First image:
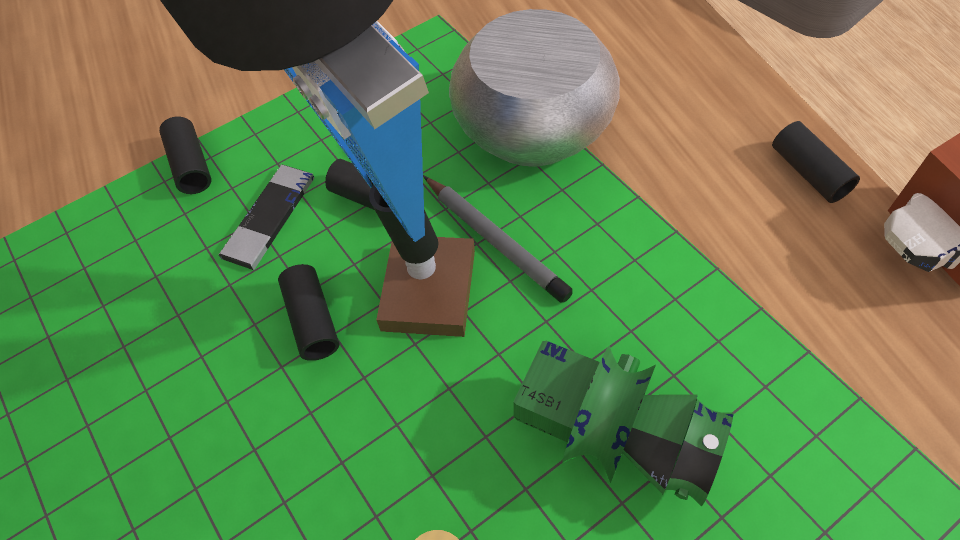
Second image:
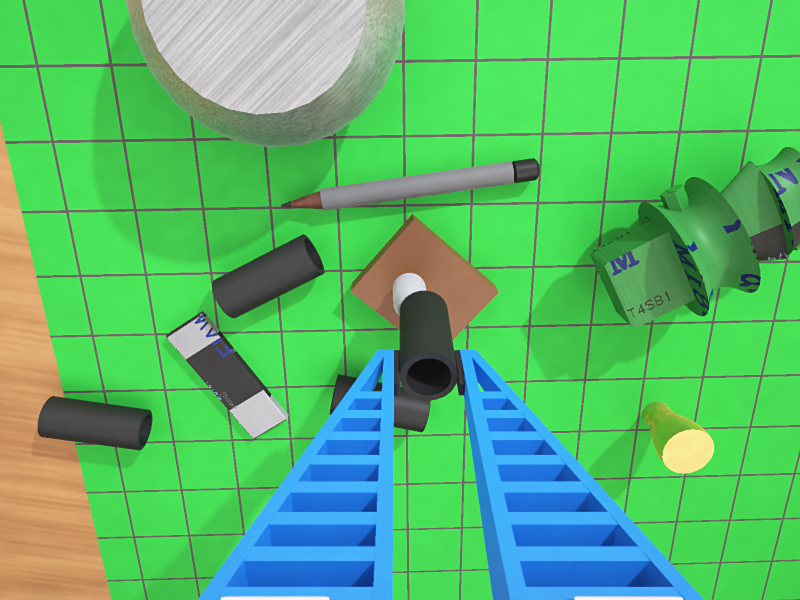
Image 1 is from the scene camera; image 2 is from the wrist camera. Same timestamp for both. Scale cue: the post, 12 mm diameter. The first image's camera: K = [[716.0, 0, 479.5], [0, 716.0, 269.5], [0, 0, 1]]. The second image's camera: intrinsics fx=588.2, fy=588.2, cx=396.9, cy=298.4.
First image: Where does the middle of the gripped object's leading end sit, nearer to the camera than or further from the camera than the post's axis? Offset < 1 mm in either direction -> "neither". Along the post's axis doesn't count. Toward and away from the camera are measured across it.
nearer
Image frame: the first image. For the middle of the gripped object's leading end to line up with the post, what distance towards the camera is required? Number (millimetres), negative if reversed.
-4
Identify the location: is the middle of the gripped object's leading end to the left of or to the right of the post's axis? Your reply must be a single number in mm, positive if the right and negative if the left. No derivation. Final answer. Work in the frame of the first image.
1
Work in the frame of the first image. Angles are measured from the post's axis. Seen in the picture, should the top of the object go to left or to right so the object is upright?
right
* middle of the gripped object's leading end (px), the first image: (418, 246)
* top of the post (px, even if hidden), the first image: (415, 240)
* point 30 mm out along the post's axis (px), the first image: (404, 192)
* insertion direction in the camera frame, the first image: [0.05, 0.53, 0.85]
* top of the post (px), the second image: (411, 308)
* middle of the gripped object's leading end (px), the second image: (423, 311)
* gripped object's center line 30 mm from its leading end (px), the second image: (427, 362)
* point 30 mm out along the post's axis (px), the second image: (416, 345)
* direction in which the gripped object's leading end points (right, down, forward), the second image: [0.00, -0.47, 0.88]
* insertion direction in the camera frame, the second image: [-0.02, -0.34, 0.94]
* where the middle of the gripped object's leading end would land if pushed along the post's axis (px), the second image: (423, 310)
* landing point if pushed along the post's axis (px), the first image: (418, 247)
